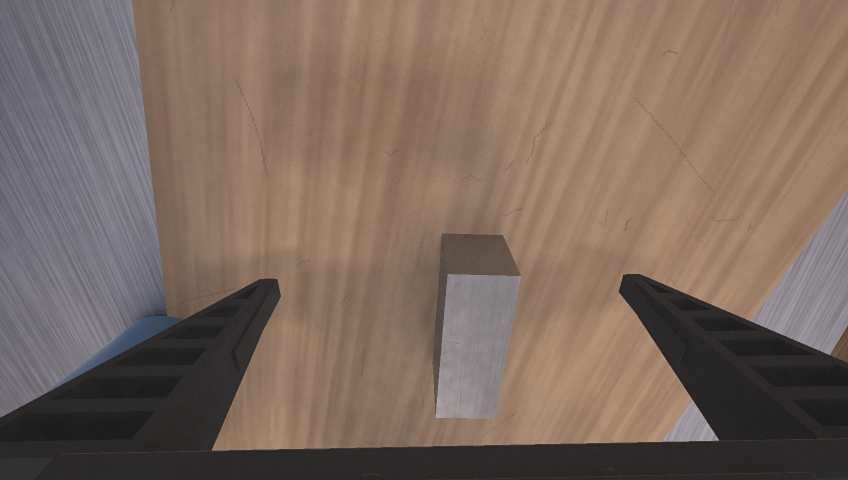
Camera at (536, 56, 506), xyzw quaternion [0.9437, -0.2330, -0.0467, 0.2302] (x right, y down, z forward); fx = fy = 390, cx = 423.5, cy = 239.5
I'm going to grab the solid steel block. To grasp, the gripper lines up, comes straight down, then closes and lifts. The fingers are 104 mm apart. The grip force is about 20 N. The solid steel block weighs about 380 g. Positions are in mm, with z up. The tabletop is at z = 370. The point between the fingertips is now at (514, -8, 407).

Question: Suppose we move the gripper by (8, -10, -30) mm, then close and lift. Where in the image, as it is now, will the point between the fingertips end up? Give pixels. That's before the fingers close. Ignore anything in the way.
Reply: (475, 252)

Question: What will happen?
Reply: It's held firmly, and lifts cleanly.

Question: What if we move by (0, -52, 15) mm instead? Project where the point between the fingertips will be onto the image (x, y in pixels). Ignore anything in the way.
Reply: (524, 430)
